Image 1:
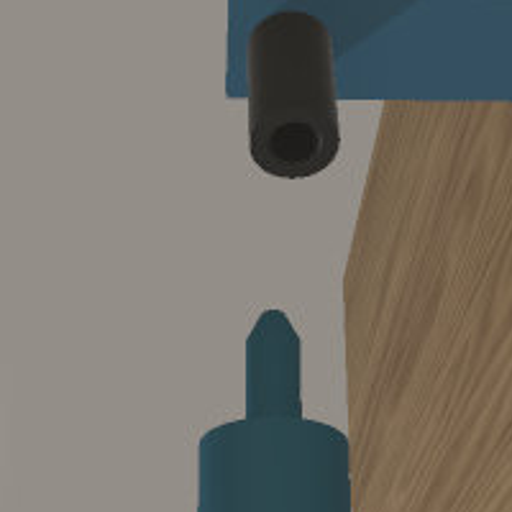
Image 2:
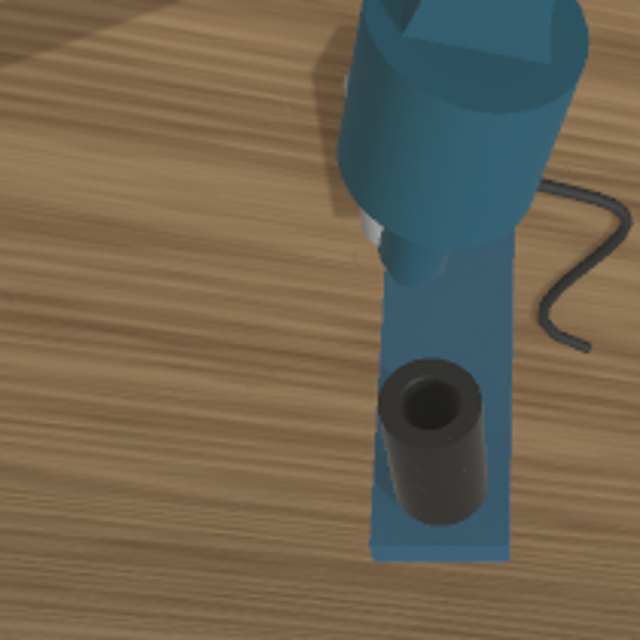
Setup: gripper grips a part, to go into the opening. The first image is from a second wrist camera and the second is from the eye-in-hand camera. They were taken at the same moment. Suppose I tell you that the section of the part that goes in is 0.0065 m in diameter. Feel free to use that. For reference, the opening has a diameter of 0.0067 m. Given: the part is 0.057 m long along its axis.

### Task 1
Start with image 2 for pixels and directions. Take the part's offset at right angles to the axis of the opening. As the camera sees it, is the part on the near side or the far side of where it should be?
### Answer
the near side

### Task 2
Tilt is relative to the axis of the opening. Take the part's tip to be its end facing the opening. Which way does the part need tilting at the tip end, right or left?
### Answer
Right

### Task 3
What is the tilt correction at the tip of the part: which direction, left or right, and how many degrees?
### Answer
Right, 13.8°

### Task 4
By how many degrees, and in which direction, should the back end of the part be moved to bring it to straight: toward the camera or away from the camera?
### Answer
2.7°, away from the camera

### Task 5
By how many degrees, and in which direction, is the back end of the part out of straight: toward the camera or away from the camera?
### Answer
2.7°, toward the camera
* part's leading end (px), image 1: (272, 315)
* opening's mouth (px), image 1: (294, 143)
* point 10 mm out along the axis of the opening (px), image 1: (297, 196)
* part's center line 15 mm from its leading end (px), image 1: (273, 432)
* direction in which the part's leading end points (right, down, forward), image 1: [0.01, -0.94, 0.35]
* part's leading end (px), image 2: (407, 274)
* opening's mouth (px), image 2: (429, 403)
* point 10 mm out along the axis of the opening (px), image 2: (423, 356)
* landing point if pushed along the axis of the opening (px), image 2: (430, 430)
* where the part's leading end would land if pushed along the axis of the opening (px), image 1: (266, 144)

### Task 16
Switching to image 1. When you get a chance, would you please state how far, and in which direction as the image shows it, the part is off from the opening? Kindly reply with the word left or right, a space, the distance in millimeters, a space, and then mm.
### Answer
left 3.7 mm

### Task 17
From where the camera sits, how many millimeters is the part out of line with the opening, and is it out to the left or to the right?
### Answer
3.7 mm, to the left
